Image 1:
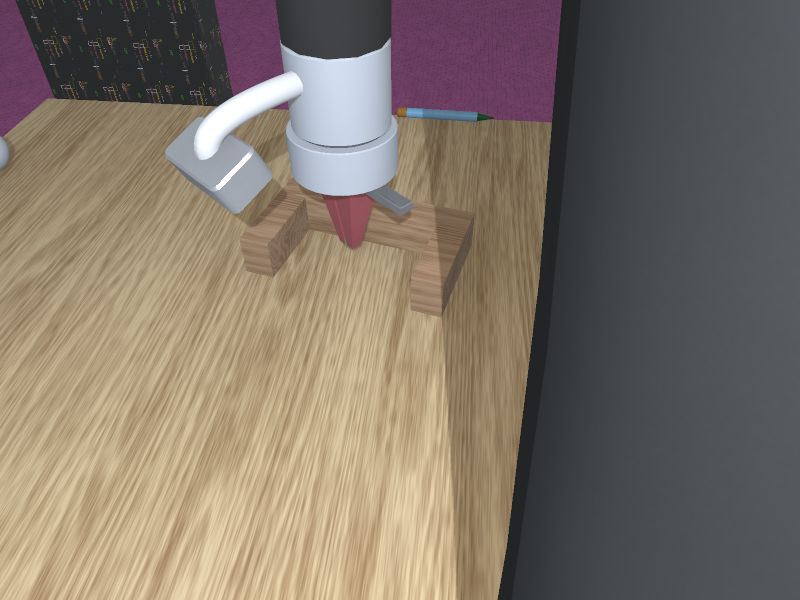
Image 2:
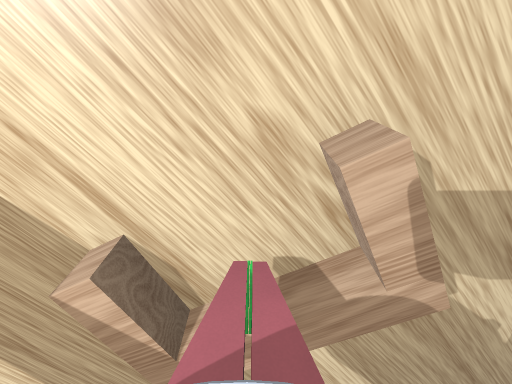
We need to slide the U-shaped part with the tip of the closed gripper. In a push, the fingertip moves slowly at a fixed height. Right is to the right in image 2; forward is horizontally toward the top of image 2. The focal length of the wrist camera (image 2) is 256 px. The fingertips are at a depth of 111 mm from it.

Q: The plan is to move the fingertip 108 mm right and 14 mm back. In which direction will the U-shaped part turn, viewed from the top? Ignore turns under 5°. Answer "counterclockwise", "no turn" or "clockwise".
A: clockwise

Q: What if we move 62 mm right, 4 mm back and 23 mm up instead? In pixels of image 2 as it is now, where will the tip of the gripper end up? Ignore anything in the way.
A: (421, 318)

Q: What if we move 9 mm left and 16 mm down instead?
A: (231, 243)

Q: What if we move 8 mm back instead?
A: (250, 281)

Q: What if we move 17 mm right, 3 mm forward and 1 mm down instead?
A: (290, 259)

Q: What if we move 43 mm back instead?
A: (250, 332)

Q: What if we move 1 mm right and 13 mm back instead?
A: (252, 288)
